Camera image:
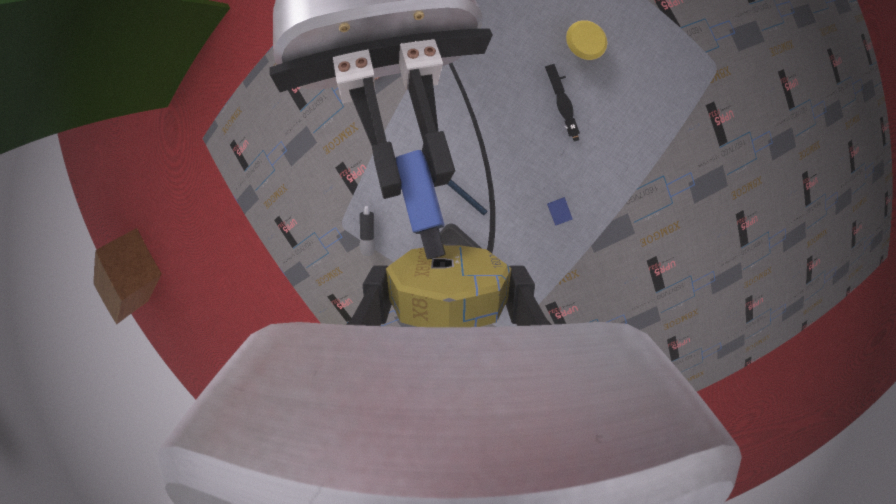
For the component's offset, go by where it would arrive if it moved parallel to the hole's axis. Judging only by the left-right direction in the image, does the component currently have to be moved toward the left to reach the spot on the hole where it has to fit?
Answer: No
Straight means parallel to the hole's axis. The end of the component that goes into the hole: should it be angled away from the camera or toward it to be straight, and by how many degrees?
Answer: Away from the camera, 25°
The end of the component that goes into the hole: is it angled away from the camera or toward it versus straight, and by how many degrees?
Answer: Toward the camera, 25°
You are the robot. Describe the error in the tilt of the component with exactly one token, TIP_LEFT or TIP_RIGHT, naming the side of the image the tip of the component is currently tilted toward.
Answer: TIP_RIGHT
